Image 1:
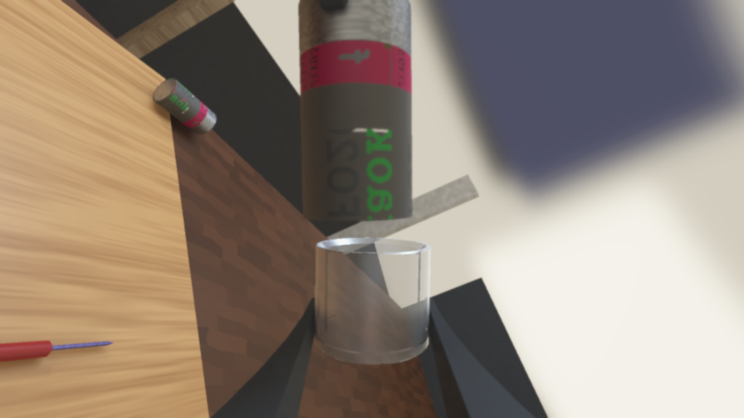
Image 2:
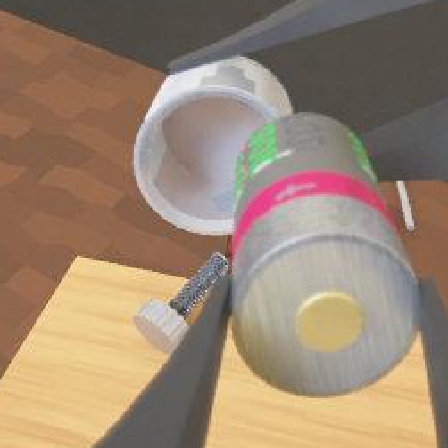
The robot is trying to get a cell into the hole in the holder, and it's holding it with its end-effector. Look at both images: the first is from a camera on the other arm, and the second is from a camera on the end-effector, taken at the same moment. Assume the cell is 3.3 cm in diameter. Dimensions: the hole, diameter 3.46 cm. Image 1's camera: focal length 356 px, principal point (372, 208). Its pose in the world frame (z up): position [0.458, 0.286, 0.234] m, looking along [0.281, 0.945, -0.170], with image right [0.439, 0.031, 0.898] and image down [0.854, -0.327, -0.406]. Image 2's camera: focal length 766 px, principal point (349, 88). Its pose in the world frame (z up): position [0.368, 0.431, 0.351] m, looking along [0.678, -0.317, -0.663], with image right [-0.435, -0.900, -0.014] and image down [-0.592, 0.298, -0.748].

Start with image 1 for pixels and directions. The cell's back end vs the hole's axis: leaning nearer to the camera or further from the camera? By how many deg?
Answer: Nearer, 1°

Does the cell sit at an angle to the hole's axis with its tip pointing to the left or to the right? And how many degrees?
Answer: Right, 2°

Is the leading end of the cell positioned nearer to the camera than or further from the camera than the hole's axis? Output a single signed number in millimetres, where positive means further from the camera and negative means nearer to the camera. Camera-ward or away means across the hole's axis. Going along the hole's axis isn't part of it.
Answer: -21.2
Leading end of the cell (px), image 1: (358, 216)
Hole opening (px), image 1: (373, 244)
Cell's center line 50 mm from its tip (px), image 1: (355, 49)
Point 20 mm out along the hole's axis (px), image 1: (374, 189)
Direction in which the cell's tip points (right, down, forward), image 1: [0.01, 1.00, 0.06]
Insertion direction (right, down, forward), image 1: [-0.02, 1.00, 0.04]
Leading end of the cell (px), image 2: (302, 175)
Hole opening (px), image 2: (215, 163)
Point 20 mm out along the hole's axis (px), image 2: (210, 194)
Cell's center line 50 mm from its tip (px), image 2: (322, 284)
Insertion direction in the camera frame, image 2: [-0.10, -0.28, 0.96]
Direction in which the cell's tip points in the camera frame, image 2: [-0.13, -0.30, 0.95]
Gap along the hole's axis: 11.2 mm
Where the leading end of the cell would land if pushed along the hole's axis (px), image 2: (300, 158)
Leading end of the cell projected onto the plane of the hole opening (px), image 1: (357, 253)

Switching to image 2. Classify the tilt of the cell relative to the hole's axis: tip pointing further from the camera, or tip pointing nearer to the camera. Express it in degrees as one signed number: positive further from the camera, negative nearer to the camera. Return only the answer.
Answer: -1

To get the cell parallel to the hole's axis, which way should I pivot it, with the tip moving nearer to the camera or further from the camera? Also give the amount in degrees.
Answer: Further, 1°
